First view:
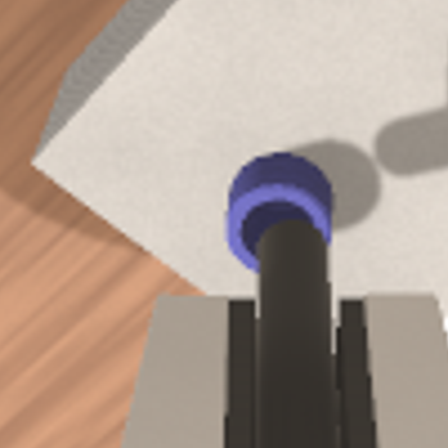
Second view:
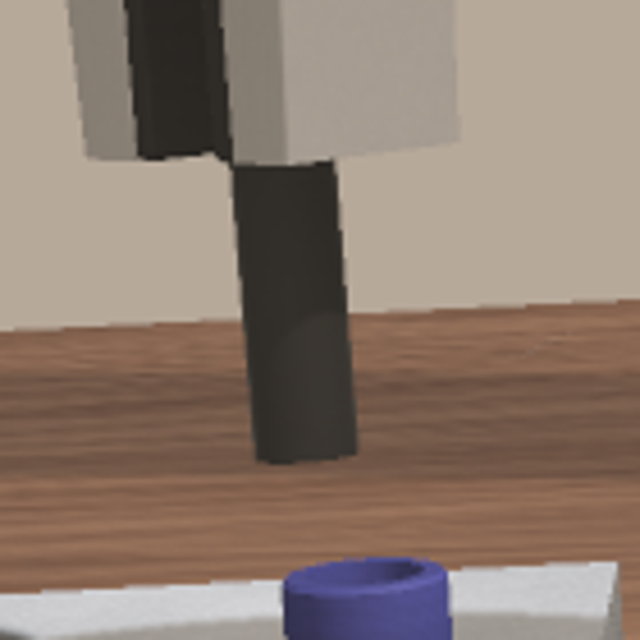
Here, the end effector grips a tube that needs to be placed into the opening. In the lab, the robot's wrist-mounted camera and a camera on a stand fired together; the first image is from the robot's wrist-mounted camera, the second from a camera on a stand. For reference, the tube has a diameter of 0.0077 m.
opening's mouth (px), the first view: (278, 233)
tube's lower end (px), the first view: (292, 250)
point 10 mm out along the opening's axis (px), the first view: (275, 278)
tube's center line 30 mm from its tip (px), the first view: (297, 416)
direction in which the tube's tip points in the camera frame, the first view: [0.00, -0.35, 0.94]
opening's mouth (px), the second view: (364, 573)
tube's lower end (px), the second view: (307, 456)
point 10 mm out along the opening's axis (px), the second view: (354, 437)
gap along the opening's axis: 9 mm
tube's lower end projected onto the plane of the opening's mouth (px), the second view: (316, 577)
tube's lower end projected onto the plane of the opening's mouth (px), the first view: (294, 210)
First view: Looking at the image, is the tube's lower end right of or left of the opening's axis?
right
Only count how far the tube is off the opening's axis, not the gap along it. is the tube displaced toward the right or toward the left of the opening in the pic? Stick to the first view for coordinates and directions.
toward the right
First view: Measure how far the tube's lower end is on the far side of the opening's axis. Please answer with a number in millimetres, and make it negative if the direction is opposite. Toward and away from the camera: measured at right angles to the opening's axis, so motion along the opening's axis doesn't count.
-3
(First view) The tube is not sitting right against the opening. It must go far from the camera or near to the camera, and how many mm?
Far from the camera, by 3 mm.
